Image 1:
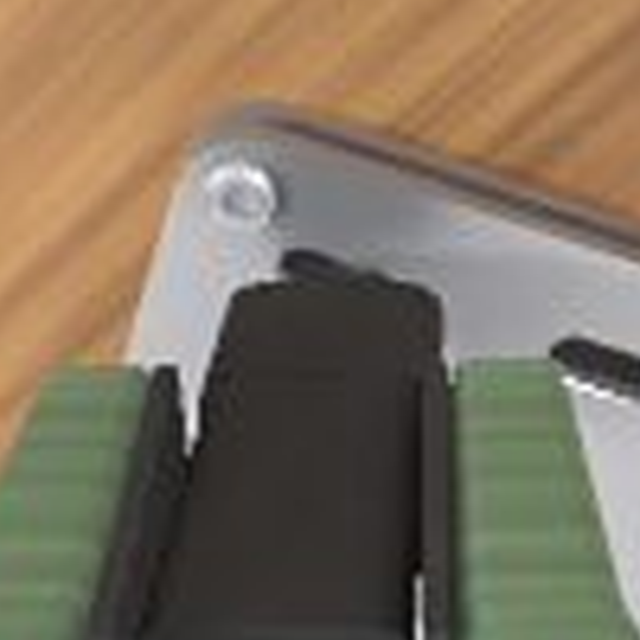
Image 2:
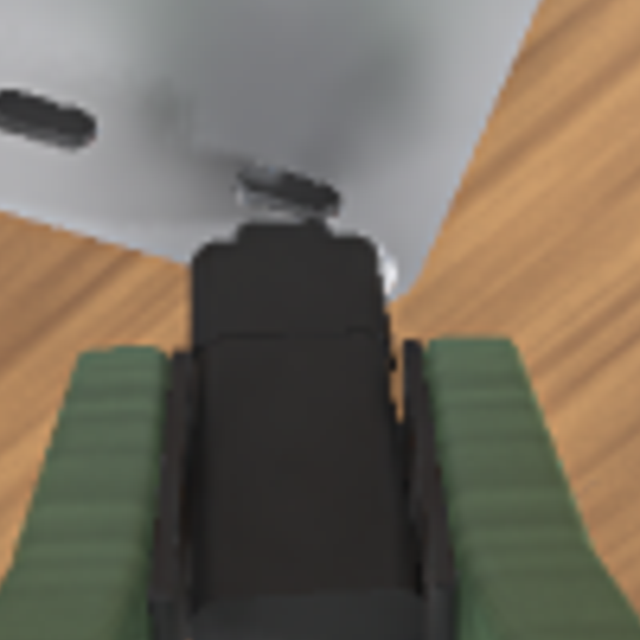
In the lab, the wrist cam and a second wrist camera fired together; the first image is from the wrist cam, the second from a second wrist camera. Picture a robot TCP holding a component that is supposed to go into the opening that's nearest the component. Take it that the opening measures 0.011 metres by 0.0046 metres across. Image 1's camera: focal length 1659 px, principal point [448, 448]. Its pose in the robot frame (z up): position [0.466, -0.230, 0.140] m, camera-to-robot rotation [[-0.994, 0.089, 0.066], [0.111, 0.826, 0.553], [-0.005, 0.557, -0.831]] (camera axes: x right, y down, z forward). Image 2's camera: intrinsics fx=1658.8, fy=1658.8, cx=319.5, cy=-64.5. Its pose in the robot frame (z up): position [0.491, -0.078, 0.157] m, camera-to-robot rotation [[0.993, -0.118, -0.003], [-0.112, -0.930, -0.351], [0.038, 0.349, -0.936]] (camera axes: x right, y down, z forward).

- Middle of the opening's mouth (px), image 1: [335, 283]
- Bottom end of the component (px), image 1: [341, 289]
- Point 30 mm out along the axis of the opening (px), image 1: [311, 474]
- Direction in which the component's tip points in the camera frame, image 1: [0.03, -0.53, 0.85]
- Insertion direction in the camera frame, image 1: [0.01, -0.56, 0.83]
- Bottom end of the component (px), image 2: [282, 234]
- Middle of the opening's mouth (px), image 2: [289, 195]
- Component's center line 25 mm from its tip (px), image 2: [293, 394]
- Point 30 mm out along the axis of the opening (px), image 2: [297, 371]
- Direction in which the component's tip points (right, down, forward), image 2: [-0.06, -0.38, 0.92]
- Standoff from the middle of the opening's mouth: 4.5 mm
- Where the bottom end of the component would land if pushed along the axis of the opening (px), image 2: [282, 211]
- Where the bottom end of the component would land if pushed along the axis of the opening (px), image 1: [344, 264]
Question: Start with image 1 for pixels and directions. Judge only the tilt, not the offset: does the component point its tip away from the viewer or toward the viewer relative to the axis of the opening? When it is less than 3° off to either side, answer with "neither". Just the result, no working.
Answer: neither
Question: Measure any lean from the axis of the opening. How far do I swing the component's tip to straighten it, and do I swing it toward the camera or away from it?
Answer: 2°, toward the camera
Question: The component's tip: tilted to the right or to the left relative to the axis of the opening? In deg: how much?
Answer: Right, 1°
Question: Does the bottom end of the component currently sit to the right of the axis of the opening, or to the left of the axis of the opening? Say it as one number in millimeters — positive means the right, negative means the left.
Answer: 0.5
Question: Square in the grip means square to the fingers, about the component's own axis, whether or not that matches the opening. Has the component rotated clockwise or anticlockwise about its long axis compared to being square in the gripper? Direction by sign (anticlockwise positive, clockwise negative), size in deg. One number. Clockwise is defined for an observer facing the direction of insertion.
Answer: 0
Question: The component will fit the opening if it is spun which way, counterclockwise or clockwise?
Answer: clockwise
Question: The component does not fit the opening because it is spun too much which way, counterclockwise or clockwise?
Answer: counterclockwise
